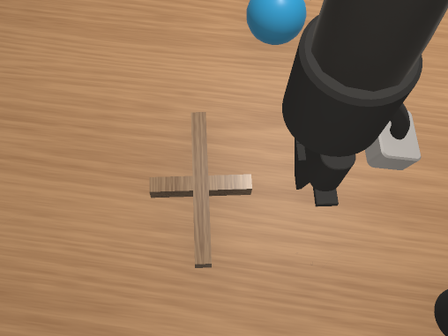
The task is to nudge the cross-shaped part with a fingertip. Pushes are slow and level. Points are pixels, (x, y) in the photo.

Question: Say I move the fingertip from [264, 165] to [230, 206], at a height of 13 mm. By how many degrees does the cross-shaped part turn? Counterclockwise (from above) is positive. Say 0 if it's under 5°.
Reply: -25

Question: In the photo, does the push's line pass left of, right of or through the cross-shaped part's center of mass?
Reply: Right of it

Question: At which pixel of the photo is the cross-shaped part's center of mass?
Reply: [200, 186]
